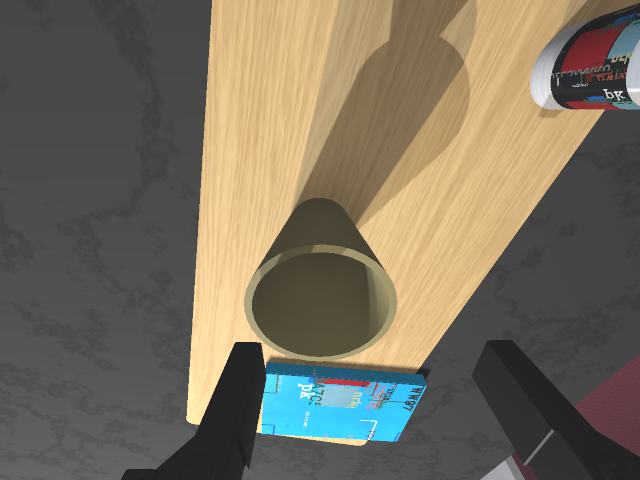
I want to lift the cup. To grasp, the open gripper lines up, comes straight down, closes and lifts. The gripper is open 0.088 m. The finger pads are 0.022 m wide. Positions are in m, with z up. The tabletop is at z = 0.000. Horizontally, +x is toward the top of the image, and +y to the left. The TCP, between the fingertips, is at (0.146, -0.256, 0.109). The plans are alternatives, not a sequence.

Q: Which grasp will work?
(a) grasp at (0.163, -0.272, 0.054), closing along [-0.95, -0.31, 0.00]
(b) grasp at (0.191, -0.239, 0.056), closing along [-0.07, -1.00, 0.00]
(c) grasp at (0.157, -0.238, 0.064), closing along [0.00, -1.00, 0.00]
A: (c)

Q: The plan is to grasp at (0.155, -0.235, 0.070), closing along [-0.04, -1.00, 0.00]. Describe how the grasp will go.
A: It's held firmly, and lifts cleanly.

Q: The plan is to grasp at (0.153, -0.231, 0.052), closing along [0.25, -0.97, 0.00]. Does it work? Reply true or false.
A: true

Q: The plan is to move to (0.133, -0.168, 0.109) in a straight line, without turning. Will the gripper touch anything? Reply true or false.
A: false

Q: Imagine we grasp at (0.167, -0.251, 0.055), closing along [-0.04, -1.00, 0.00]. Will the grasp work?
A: No.

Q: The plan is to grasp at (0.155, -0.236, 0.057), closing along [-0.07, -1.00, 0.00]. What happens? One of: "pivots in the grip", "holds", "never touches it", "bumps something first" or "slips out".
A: holds

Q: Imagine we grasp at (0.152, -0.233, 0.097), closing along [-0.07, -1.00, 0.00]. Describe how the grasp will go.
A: The fingers miss it, and close on air.

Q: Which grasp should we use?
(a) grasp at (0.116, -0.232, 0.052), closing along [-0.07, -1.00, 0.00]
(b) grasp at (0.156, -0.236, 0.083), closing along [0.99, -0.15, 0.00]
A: (b)

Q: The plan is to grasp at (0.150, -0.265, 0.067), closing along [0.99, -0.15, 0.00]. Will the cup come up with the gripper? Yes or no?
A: No
